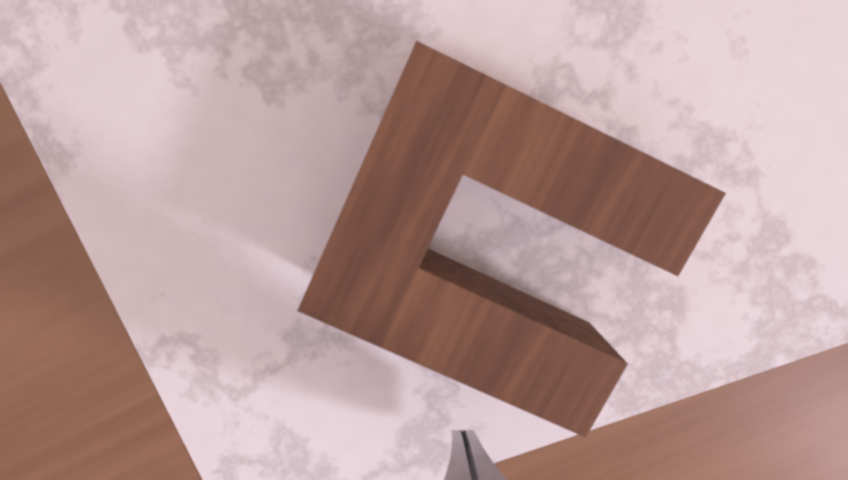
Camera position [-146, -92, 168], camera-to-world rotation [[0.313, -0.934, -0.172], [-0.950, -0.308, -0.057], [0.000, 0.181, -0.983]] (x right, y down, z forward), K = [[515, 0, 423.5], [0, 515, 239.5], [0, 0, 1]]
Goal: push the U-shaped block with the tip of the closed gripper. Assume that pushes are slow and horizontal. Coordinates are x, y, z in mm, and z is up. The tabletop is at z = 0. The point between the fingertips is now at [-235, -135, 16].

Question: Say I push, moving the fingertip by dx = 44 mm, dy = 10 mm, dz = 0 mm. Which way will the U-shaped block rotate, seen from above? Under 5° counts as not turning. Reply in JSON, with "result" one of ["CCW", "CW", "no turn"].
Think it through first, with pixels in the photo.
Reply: The push goes from [461, 451] to [476, 318].
In the photo, it goes mostly up.
The center of mass is at [485, 235].
The push's line passes through the center of mass.
Pushing up, through the center of mass, slides it with almost no turn.
Answer: {"result": "no turn"}

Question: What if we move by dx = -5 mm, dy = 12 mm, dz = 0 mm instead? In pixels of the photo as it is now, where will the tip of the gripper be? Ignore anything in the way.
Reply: [421, 454]
